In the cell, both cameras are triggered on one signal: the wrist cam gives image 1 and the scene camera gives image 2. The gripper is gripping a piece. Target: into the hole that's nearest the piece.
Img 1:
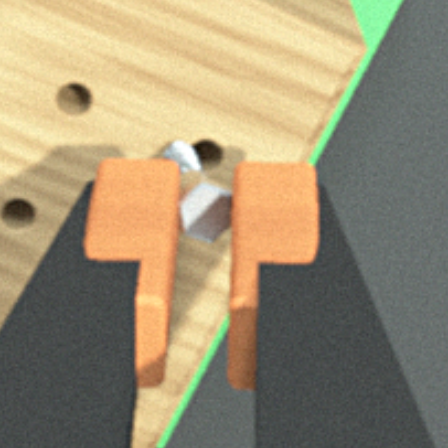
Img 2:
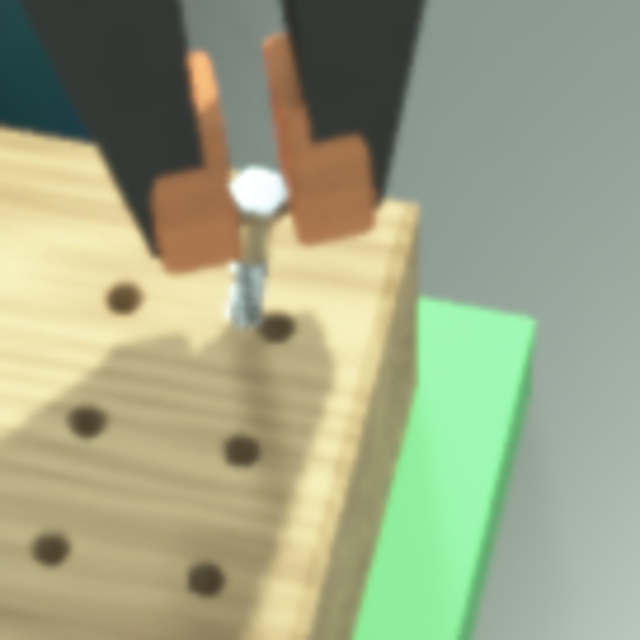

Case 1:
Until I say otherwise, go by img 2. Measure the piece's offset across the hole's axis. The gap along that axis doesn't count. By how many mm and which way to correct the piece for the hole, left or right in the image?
2.6 mm right
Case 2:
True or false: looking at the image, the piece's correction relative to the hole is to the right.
True
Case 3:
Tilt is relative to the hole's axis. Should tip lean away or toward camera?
away
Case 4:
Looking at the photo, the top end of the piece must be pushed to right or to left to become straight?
left
